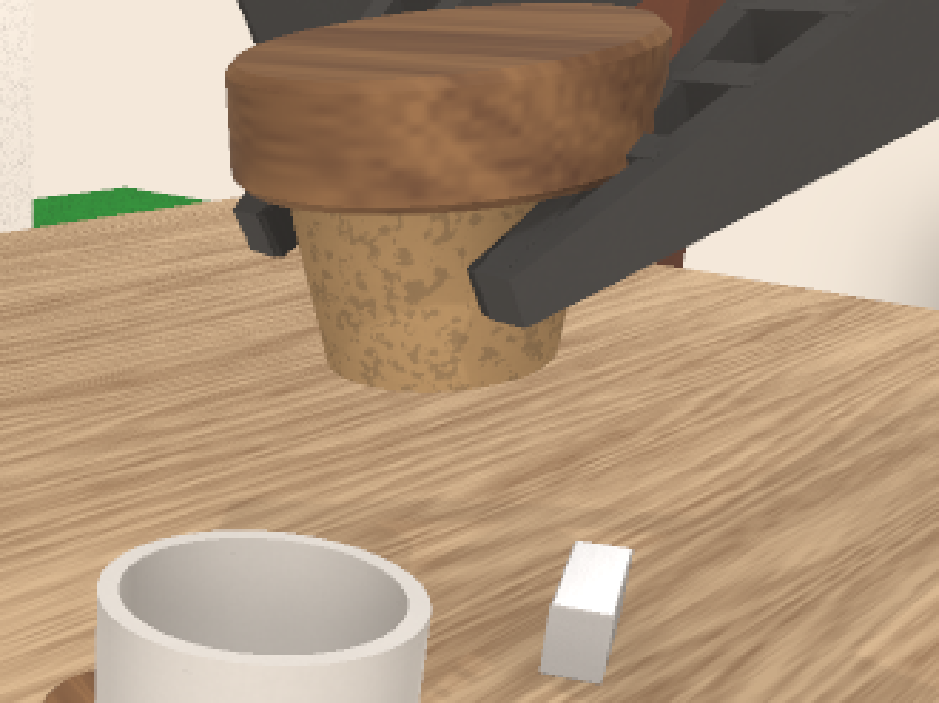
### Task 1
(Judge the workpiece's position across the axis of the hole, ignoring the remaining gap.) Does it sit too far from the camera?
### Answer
Yes.
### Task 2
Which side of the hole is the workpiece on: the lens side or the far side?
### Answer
the far side
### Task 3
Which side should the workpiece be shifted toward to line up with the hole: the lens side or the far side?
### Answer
the lens side
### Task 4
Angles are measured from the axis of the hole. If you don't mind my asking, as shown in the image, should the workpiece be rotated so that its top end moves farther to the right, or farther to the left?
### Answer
Its top end should move 7° farther to the right.
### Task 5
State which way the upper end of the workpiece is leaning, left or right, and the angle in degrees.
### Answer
Left, 7 degrees
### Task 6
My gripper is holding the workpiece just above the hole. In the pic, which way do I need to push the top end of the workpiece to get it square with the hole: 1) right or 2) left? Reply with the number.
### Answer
1
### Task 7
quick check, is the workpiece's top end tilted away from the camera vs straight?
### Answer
no
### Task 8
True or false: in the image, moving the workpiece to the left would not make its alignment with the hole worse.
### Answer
True
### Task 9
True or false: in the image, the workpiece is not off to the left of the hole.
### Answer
True
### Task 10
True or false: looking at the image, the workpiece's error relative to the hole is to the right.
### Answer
True
